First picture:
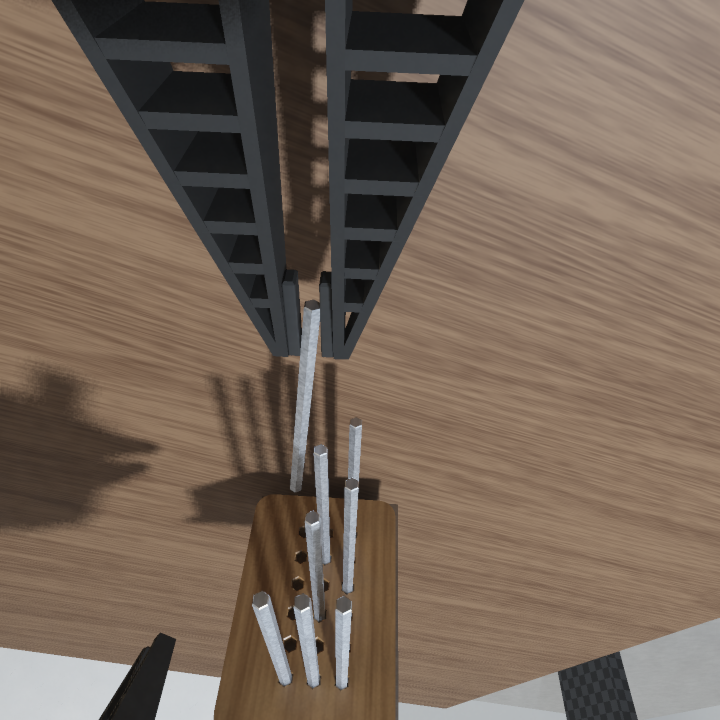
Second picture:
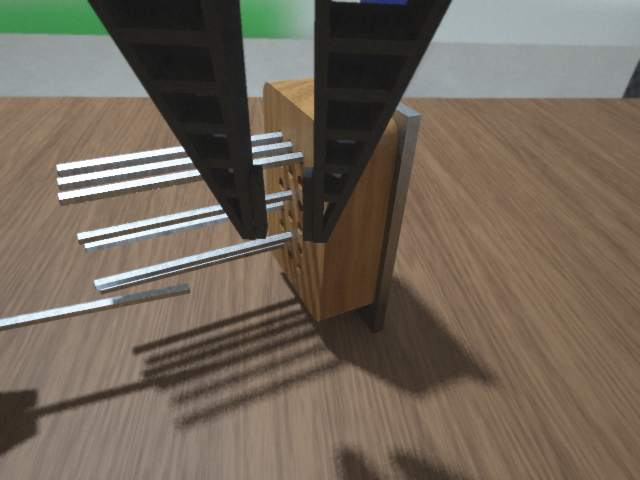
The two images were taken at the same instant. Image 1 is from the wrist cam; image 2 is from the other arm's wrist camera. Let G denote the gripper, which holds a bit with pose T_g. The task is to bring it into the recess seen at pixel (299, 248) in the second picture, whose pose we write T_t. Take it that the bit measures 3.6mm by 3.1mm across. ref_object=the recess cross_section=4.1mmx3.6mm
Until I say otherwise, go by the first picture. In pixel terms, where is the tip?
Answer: [295, 487]
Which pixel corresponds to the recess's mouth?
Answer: [301, 556]
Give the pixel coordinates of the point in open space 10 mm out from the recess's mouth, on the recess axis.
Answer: [299, 543]
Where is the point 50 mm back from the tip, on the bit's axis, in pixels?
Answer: [306, 368]
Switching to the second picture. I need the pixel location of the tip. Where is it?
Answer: [189, 288]
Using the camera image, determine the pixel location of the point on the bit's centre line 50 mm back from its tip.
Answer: [4, 324]
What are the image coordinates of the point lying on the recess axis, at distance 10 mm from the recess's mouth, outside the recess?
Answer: [271, 256]
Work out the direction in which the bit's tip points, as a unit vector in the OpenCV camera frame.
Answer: [0.93, -0.17, 0.32]
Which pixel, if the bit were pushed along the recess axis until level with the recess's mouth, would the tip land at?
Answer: [299, 258]
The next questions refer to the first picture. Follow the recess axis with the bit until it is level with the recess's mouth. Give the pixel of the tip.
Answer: [302, 544]
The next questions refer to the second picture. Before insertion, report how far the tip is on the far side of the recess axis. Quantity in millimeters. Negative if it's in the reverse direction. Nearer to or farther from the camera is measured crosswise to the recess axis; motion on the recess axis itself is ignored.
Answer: 2.7
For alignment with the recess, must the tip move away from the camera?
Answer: No
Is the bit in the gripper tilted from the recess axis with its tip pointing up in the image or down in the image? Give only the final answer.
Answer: Down
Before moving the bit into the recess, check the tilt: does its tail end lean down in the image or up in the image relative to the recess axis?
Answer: Up
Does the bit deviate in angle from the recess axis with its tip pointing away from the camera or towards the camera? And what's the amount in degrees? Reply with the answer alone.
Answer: Towards, 4°
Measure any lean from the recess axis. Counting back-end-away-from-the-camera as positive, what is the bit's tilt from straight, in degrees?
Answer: 4 degrees
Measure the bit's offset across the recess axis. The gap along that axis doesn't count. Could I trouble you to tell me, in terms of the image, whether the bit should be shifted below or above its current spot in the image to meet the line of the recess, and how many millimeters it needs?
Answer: Above, 3.1 mm
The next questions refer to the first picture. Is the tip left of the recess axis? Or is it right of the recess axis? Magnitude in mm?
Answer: Right, 1.0 mm
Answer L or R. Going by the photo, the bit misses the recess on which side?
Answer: R
